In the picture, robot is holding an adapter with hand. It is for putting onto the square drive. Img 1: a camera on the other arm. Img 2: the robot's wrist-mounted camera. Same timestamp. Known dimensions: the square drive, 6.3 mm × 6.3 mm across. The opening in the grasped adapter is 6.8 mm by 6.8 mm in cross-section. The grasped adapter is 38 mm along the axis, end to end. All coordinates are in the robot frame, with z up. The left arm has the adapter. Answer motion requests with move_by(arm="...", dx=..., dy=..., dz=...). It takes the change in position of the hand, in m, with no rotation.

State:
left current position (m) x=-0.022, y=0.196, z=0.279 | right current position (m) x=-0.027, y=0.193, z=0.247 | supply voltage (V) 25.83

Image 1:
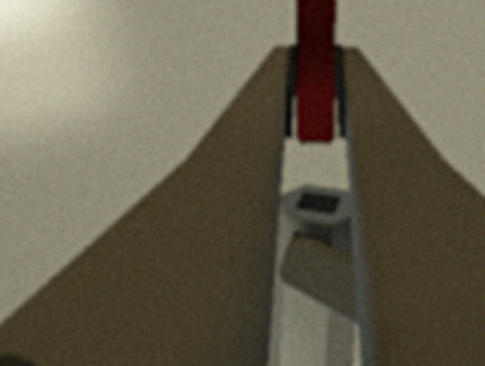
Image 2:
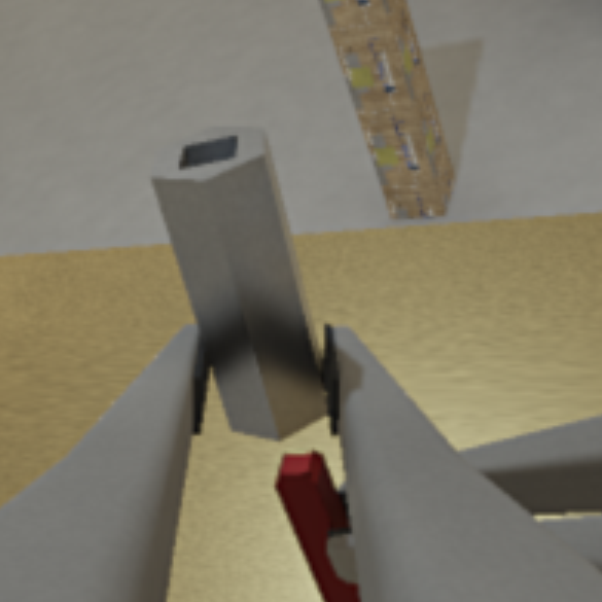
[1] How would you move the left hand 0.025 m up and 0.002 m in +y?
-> move_by(arm="left", dx=0.000, dy=0.002, dz=0.025)
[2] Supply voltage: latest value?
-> 25.83 V
